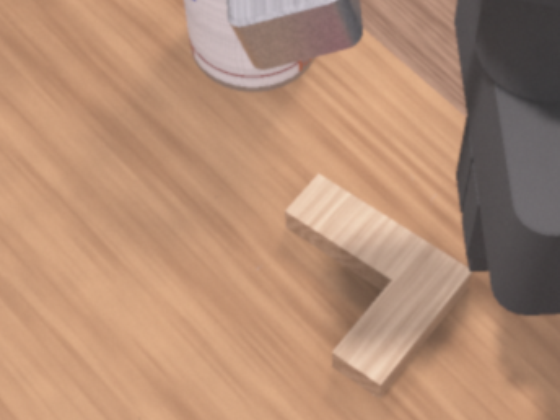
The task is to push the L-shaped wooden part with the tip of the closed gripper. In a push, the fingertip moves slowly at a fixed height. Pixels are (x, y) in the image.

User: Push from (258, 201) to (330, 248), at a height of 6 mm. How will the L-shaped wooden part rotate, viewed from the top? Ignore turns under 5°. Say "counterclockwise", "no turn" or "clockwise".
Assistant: no turn
